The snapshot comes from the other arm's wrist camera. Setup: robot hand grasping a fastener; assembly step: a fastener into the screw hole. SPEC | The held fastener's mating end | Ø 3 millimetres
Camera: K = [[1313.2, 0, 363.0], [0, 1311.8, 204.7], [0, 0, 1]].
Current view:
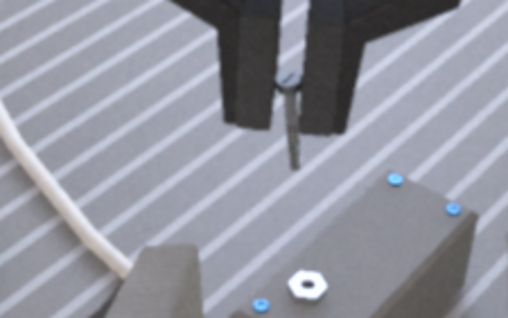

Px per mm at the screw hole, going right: 4.0

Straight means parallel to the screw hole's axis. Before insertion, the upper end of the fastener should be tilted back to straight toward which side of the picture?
Right

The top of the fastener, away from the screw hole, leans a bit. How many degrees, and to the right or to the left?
6° to the left
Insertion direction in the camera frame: [-0.10, 0.74, 0.67]

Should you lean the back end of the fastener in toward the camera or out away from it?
away

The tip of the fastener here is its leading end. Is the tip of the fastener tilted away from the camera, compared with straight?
Yes
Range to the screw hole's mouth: 32.7 cm
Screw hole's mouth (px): [307, 284]
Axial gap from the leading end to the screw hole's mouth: 37.8 mm
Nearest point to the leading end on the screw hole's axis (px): [319, 168]
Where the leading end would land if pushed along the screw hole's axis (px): [285, 283]
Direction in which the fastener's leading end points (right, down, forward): [0.02, 0.68, 0.73]
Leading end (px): [295, 167]
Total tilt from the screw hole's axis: 9 degrees
